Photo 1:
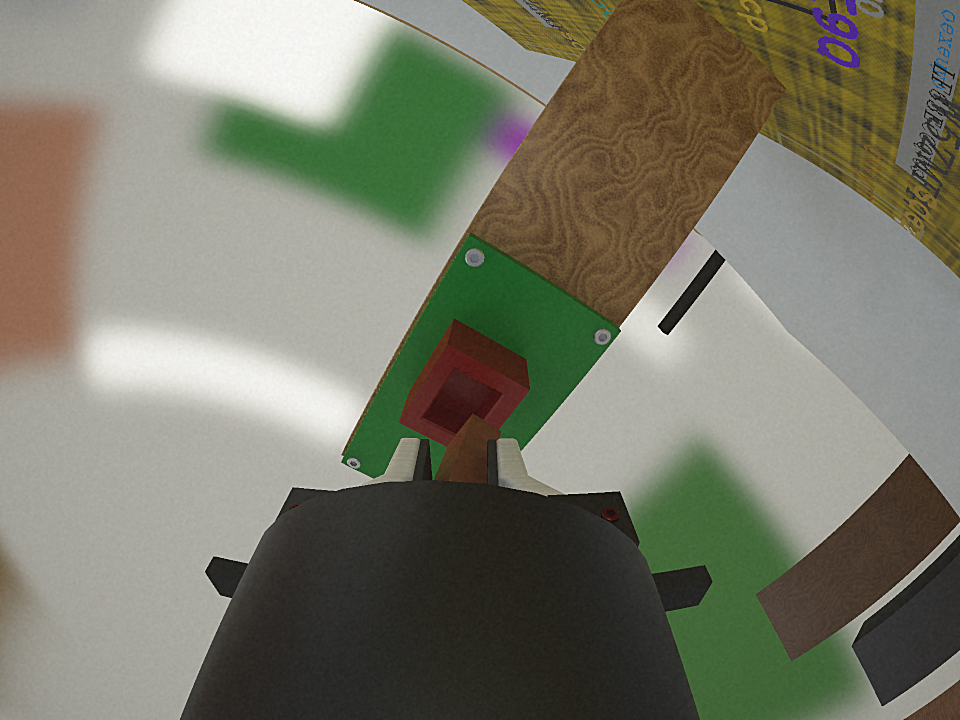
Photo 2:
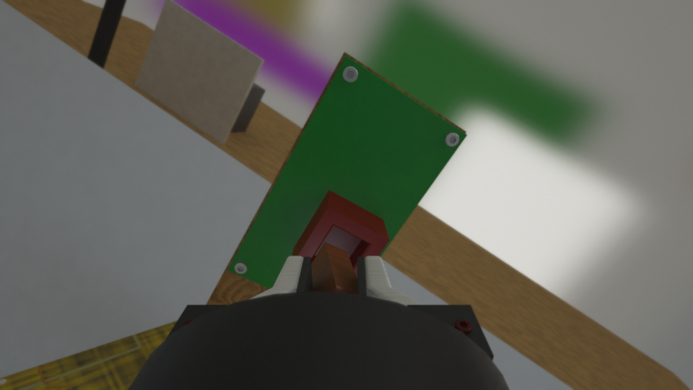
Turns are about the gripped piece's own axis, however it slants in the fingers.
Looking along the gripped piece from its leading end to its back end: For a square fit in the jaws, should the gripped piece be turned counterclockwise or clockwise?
Clockwise
